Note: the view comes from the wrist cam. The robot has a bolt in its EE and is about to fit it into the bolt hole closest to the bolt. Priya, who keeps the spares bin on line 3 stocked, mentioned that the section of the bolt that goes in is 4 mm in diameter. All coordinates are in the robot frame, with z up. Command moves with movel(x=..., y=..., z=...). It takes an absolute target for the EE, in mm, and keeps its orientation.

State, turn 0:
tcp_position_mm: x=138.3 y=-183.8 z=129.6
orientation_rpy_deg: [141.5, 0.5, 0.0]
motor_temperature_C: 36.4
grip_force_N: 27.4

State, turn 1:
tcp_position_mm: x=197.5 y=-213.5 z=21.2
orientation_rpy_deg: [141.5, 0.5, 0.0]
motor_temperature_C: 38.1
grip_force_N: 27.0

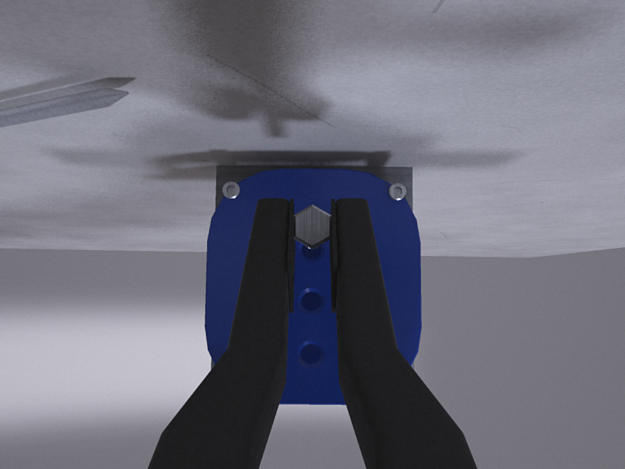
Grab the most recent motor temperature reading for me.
38.1 C
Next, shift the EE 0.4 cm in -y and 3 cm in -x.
movel(x=167.5, y=-217.5, z=21.2)
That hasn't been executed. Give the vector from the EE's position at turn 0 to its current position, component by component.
x=59.2 y=-29.7 z=-108.4
